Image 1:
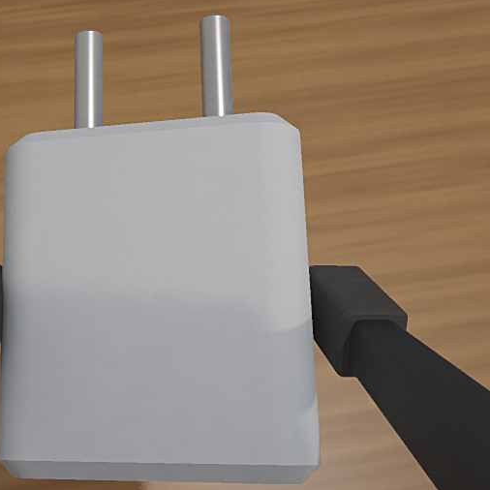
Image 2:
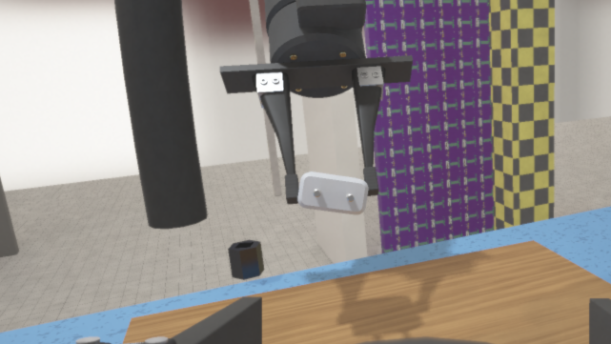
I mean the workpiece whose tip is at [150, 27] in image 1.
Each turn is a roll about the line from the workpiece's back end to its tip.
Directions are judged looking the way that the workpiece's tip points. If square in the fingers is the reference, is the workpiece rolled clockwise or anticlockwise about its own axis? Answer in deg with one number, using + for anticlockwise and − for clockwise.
+14
